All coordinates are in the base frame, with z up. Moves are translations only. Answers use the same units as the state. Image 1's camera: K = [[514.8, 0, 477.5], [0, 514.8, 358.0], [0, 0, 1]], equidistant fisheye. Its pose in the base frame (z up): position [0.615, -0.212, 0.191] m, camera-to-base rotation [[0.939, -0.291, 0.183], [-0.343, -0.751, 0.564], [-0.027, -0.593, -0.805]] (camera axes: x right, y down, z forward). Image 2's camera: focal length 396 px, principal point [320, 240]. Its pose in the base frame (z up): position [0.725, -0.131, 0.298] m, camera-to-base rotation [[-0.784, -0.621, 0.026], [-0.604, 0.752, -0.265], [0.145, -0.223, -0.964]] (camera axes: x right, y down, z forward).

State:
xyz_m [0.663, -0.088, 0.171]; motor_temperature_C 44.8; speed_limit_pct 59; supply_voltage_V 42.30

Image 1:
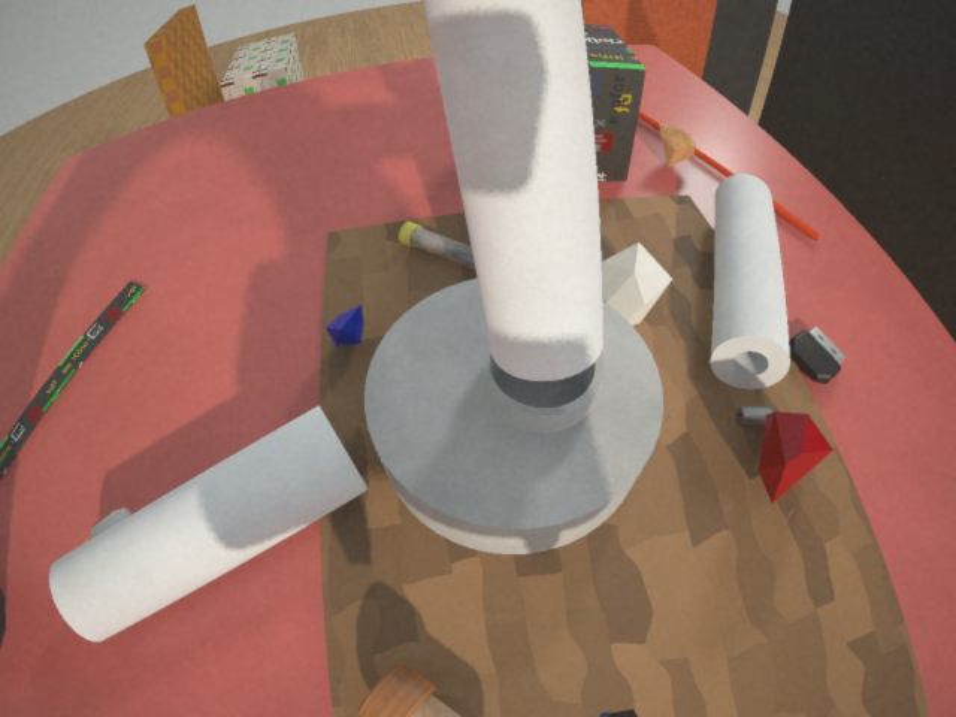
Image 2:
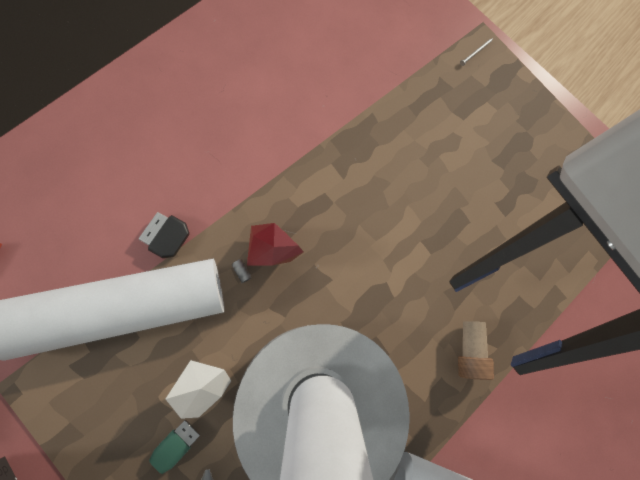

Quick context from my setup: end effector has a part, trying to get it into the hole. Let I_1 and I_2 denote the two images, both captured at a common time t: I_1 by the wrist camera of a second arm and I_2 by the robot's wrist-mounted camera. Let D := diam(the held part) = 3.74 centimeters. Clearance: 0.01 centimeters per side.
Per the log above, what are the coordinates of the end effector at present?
[0.663, -0.088, 0.171]
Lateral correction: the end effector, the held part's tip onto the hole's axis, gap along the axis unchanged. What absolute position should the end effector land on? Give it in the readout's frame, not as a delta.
[0.663, -0.087, 0.171]
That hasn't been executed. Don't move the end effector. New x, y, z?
[0.663, -0.088, 0.171]
